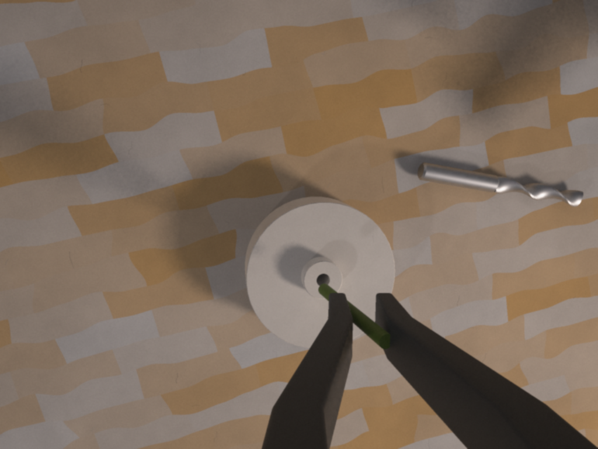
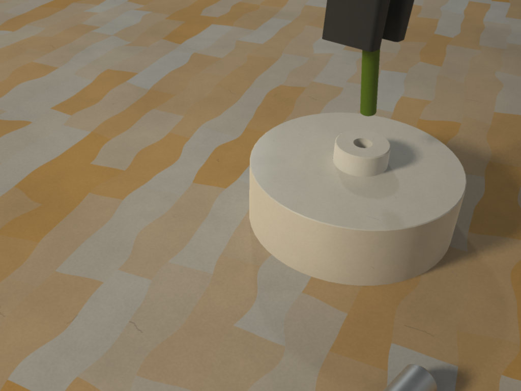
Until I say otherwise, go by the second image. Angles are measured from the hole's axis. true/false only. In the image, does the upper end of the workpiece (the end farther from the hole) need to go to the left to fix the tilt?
false

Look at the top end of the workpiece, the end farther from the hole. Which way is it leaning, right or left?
Left

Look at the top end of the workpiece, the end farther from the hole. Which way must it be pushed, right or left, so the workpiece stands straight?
Right

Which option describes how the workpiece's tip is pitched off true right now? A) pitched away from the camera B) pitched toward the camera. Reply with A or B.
A

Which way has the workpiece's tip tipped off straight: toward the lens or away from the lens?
Away from the lens, by 10°.

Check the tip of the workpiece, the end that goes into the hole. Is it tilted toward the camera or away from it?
Away from it

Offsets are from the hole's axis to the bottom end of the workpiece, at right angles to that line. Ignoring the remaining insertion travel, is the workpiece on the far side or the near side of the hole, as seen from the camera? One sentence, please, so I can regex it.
It is on the far side.
